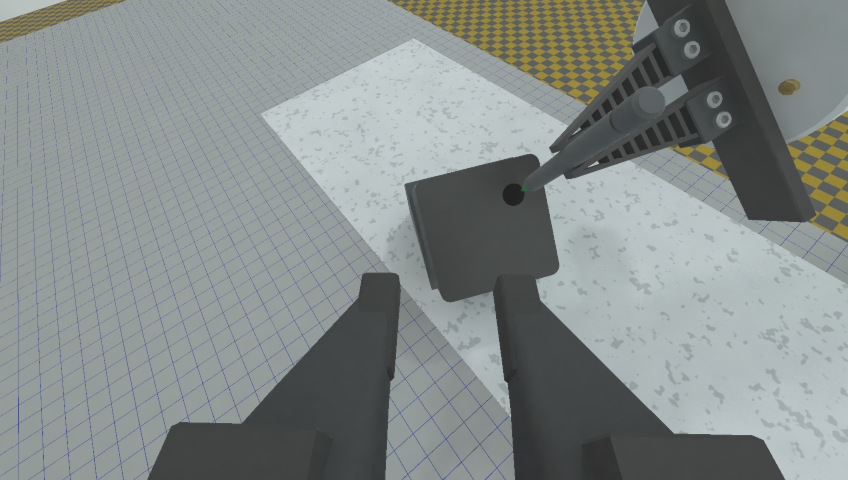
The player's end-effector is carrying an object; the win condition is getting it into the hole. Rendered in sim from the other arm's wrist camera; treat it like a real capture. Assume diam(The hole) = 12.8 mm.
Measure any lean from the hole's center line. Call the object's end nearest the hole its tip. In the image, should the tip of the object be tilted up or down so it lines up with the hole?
up

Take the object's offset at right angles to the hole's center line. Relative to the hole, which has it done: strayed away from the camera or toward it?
away

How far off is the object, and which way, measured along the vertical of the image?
1.7 mm toward the top

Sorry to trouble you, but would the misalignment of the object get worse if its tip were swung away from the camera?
Yes

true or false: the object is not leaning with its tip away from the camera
false
